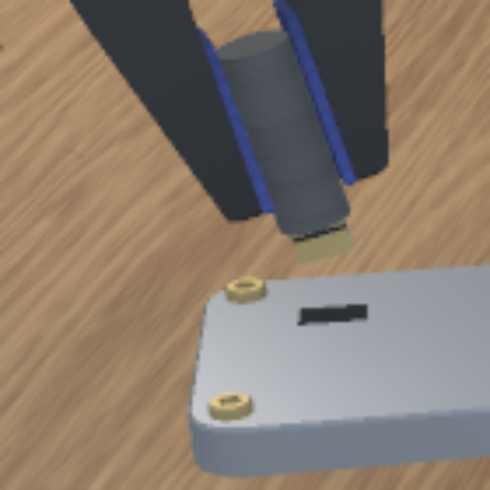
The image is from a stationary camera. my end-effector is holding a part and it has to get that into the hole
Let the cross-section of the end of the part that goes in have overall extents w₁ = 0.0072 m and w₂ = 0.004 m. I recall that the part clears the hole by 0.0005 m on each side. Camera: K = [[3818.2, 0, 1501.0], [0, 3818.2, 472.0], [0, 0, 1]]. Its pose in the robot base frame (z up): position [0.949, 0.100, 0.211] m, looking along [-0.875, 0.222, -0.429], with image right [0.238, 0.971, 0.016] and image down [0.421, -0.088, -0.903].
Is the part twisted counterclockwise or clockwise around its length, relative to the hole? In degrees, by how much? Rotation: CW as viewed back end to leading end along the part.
Can't tell exactly from this view: probably between 1.0° clockwise and 29.0° counterclockwise. I'd look again from closer, or from another side.
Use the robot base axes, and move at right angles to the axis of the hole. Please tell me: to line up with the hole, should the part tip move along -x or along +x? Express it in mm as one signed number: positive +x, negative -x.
10.7
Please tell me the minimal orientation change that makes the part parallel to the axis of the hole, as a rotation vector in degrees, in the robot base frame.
[-12, 0, 0]
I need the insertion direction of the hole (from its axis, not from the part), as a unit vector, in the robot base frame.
[0.00, 0.00, -1.00]
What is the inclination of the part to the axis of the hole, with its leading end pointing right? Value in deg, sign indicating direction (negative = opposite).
11.8
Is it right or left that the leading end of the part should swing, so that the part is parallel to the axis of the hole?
Left
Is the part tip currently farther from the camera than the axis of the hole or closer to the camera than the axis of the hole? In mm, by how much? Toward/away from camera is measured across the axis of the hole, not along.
10.7 mm farther
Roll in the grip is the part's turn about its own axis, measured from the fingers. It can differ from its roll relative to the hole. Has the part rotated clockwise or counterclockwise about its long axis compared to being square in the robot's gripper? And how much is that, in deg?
Hard to tell from this view: somewhere between 24.0° clockwise and 6.0° counterclockwise. I'd look again from closer, or from another side.
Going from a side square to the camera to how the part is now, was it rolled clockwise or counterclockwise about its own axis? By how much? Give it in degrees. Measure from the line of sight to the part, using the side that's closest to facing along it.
Can't tell exactly from this view: somewhere between 10.0° clockwise and 20.0° counterclockwise. A closer look or another angle would help.
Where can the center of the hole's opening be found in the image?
(333,314)
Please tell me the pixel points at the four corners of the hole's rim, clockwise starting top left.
(302,309), (365,304), (364,319), (300,324)
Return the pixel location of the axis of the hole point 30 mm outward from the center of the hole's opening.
(306,103)
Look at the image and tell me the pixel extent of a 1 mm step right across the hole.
7.8
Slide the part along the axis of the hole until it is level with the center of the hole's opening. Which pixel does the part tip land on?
(331,284)
